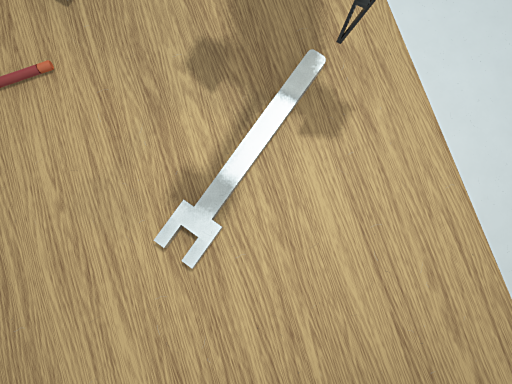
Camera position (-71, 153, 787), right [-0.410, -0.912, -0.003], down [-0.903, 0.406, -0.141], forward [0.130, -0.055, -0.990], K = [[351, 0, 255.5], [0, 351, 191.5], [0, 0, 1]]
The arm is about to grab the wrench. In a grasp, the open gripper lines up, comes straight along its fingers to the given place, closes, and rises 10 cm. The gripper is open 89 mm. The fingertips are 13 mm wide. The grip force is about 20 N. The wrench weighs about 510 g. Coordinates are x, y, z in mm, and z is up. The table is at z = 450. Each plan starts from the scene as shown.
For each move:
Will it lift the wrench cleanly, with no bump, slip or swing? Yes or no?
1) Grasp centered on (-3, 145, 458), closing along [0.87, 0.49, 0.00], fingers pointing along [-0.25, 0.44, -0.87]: Yes
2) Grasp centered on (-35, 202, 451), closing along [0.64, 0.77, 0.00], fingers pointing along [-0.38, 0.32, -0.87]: No
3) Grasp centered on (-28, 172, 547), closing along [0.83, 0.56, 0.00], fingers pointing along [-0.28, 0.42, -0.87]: No
